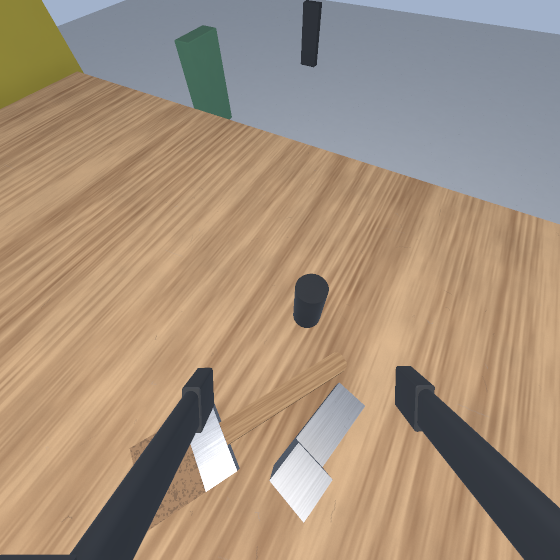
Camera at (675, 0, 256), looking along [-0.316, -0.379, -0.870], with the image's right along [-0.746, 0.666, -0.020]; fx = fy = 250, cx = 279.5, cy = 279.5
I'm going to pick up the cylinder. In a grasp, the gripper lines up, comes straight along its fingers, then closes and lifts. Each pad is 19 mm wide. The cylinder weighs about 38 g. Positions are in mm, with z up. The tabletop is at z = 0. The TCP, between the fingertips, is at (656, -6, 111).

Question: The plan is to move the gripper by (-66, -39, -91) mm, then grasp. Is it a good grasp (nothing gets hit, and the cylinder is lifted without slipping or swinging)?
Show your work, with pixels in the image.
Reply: Open fingertips: (269, 318) and (366, 317)
Their height above the table: 19 mm
Way in: clear.
The fingers overlap it by 20 mm from their tips.
Width at the pads: 27 mm
Once gripped, the pads press on it about 15° from head-on.
Weight: about 38 g
Center of mass: (308, 303)
The pads can hold that.
Answer: Yes.

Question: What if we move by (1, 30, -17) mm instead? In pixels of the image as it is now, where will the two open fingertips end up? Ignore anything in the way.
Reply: (250, 436) and (428, 435)

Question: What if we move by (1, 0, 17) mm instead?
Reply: (202, 384) and (407, 382)

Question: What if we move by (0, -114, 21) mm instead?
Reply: (104, 239) and (256, 236)

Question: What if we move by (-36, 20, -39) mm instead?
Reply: (286, 379) and (428, 378)
